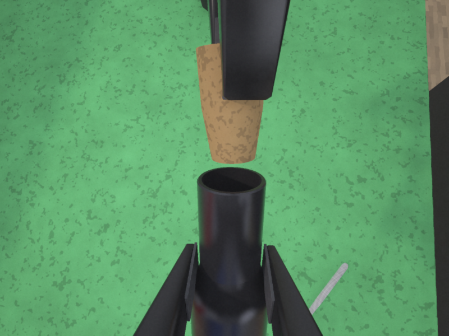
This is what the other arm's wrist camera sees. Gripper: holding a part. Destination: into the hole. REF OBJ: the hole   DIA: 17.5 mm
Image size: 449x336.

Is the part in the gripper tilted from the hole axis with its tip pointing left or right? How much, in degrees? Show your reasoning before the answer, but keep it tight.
Tip at (233, 157)
10 mm back along its center line: (232, 122)
If it were straight, that would be at (234, 123)
The difference has a component of 1.5 px left
At about 3.62 px/mm, that's 1.5 / 3.62 = 0.4 mm
Its tail end leans asin(0.4 / 10) = 2° that way, so its tip points right
Answer: 2° right
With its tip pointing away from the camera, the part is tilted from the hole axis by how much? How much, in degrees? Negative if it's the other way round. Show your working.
Tip at (233, 157)
10 mm back along its center line: (232, 122)
If it were straight, that would be at (234, 123)
The difference has a component of 0.3 px away from the camera
At about 0.68 px/mm, that's 0.3 / 0.68 = 0.4 mm
Its tail end leans asin(0.4 / 10) = 2° that way, so its tip points towards the camera
Answer: -2
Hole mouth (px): (231, 178)
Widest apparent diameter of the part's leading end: 43 px
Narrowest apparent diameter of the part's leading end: 12 px
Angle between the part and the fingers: 3°
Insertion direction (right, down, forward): [-0.01, 0.94, 0.35]
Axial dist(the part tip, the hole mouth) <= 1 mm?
No
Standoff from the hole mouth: 5.9 mm
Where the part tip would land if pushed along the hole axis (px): (233, 176)
